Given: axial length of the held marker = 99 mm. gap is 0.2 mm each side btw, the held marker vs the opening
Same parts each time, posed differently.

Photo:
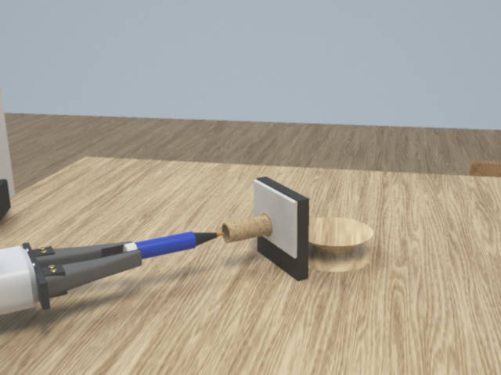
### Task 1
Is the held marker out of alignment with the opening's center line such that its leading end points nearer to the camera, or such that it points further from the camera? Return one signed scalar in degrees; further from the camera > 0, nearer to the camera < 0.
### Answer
0

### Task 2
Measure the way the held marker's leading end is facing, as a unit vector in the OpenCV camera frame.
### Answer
[0.89, -0.15, 0.44]

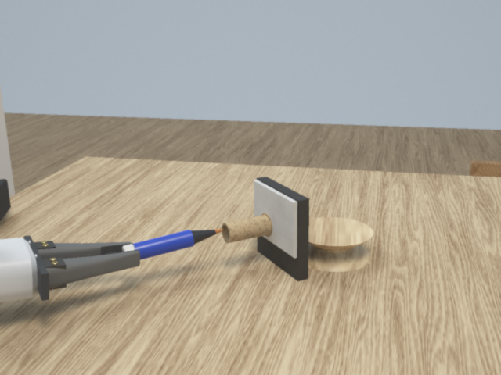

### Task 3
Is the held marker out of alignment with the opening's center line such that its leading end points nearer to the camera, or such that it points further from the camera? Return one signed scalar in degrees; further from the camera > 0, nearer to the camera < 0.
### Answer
-6

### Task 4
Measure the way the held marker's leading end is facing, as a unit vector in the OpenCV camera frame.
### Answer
[0.92, -0.21, 0.34]

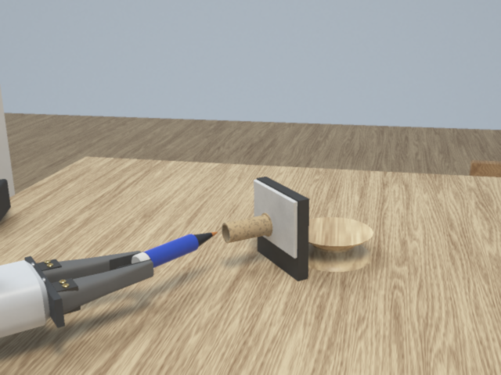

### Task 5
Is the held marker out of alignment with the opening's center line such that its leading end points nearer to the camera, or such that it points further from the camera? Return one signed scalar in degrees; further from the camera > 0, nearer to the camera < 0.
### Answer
19

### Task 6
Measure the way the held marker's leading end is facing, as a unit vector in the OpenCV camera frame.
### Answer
[0.66, -0.23, 0.71]

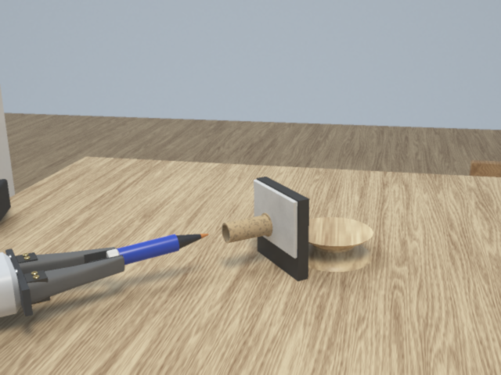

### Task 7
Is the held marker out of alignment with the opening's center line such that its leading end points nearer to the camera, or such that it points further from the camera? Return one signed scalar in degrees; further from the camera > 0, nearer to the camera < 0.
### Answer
-5

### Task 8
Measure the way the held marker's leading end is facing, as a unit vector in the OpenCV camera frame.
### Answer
[0.91, -0.21, 0.37]

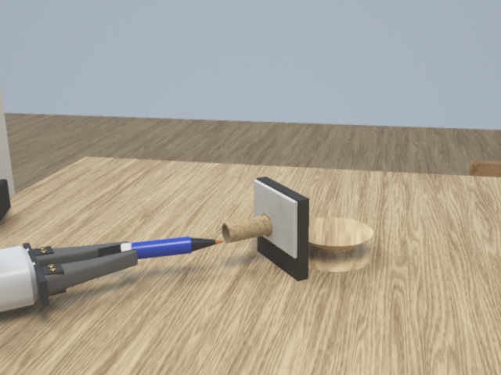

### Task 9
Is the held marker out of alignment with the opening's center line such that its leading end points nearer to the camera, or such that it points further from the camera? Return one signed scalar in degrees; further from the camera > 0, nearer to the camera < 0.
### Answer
-15

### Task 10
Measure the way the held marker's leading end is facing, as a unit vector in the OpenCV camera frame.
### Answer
[0.98, -0.09, 0.19]

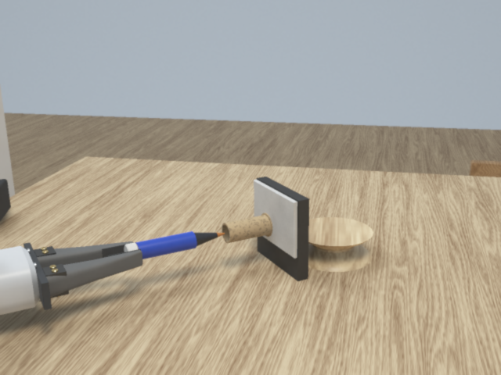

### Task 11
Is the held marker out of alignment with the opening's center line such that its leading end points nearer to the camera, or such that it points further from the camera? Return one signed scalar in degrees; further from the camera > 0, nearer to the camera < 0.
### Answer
0

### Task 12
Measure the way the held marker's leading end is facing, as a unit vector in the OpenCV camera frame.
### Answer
[0.89, -0.15, 0.44]
